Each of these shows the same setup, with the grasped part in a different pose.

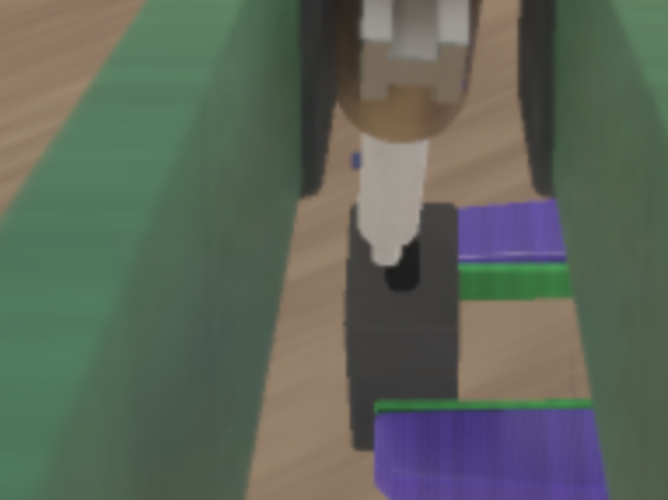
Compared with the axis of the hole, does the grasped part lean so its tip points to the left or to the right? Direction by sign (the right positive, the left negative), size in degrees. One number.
-3
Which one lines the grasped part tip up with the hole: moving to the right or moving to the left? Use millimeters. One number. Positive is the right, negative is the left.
2
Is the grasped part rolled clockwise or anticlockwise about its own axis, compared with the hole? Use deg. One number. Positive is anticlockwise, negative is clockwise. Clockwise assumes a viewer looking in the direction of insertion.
0
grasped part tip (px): (386, 239)

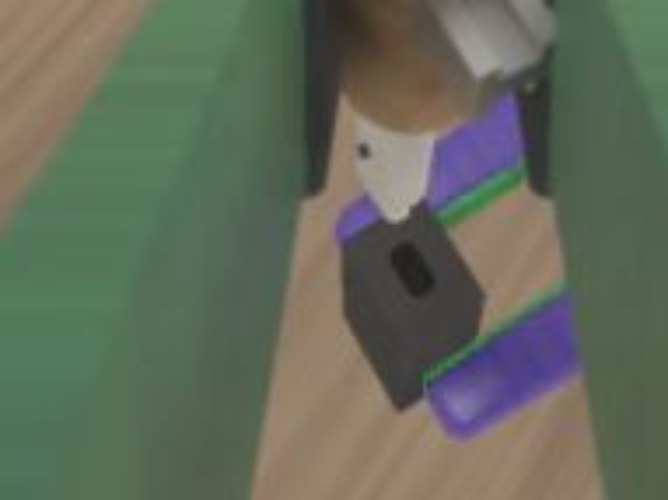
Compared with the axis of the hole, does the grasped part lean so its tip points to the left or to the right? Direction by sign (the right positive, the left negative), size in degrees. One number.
-2
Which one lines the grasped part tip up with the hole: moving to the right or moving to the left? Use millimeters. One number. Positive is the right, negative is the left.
3
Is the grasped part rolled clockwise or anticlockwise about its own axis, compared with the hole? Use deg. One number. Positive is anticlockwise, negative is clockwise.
-2
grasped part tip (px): (388, 196)

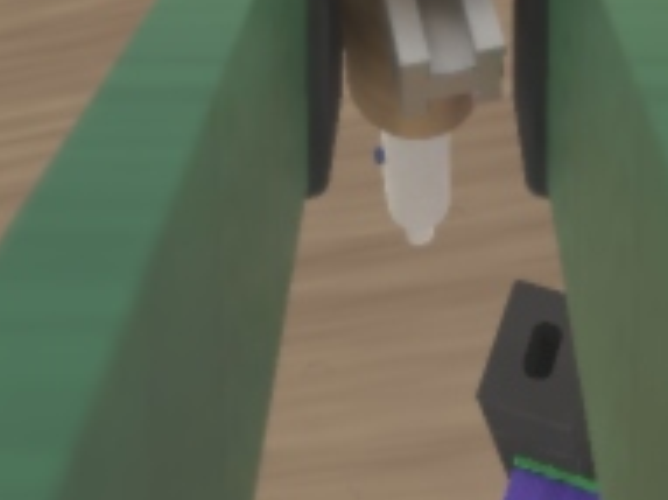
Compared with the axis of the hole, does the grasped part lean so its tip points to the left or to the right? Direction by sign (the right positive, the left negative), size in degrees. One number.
-9
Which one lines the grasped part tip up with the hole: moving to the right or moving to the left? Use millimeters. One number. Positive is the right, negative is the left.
8
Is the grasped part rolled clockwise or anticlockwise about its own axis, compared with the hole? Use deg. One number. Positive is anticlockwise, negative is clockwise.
33
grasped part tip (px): (416, 218)

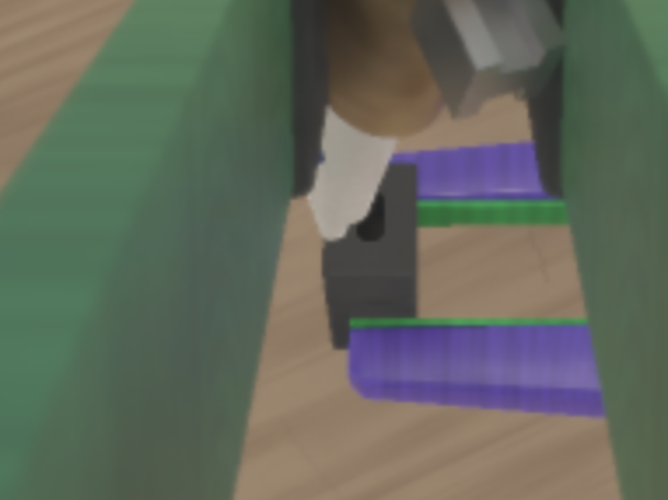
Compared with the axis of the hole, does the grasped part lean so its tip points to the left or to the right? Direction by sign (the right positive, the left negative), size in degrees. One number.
-12
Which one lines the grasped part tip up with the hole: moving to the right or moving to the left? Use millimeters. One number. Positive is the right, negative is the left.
4
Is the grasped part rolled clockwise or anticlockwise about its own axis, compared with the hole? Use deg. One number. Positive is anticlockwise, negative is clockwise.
24
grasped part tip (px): (326, 214)

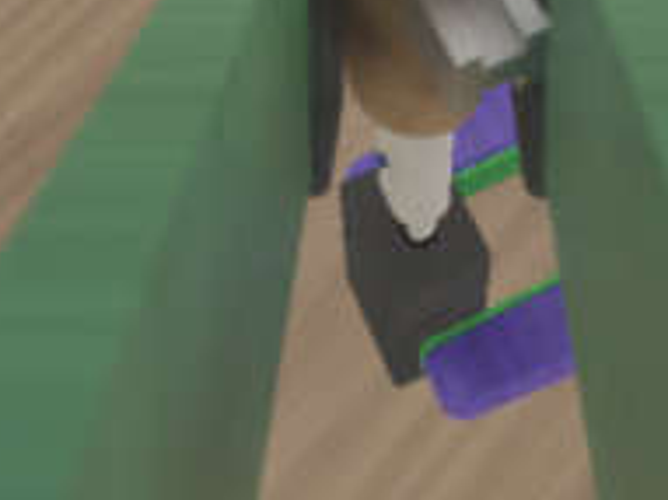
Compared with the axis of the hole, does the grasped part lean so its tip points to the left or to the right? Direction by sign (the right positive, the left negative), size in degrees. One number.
0
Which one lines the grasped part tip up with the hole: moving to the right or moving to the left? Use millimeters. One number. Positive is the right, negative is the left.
0
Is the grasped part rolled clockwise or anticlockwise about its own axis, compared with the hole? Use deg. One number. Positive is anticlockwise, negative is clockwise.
0
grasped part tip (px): (413, 214)

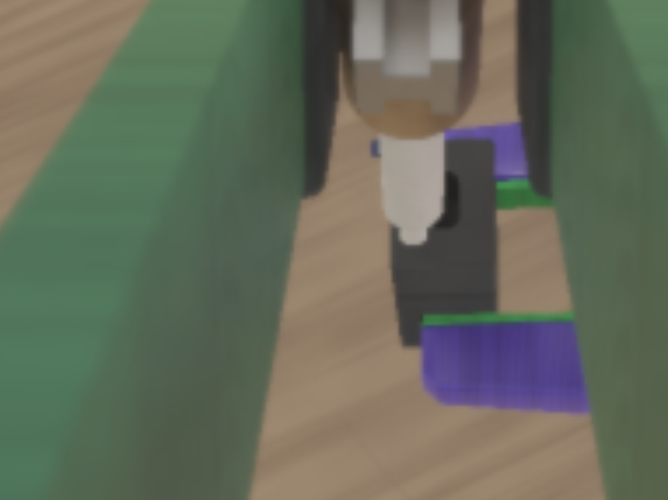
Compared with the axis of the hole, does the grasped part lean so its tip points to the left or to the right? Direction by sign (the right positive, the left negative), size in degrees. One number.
-2
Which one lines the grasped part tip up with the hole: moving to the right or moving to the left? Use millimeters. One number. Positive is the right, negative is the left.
3
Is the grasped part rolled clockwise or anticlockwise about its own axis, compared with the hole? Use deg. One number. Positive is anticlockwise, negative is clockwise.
0
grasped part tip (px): (413, 218)

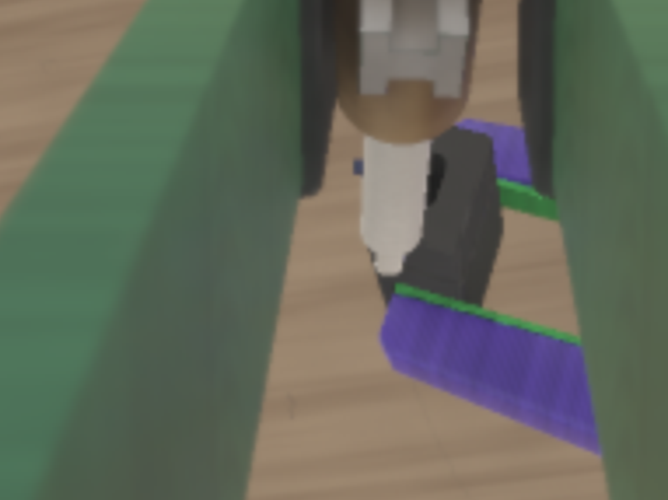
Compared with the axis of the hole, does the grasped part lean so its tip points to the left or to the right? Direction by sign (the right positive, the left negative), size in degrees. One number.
-10
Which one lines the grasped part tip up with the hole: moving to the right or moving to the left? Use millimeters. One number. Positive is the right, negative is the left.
5
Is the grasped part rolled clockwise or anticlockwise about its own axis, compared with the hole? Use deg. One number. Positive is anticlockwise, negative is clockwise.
18
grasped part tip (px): (389, 249)

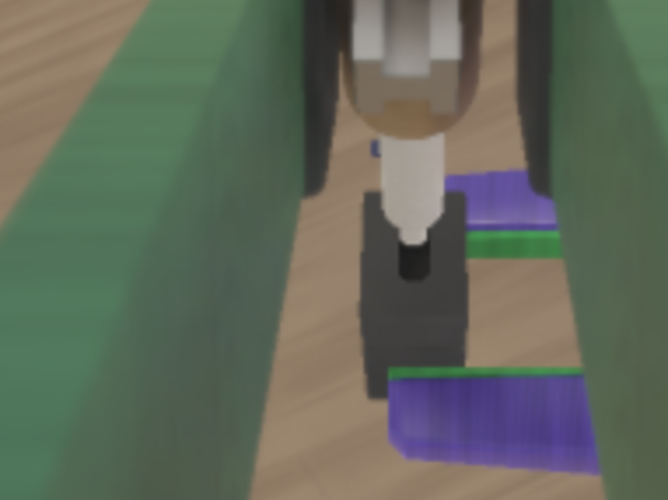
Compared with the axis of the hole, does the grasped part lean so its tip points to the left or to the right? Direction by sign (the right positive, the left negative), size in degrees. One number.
0
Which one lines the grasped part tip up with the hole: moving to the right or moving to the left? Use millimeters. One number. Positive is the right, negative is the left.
0
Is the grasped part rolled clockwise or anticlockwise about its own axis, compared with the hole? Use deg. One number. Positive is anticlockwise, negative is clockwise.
0
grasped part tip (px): (413, 218)
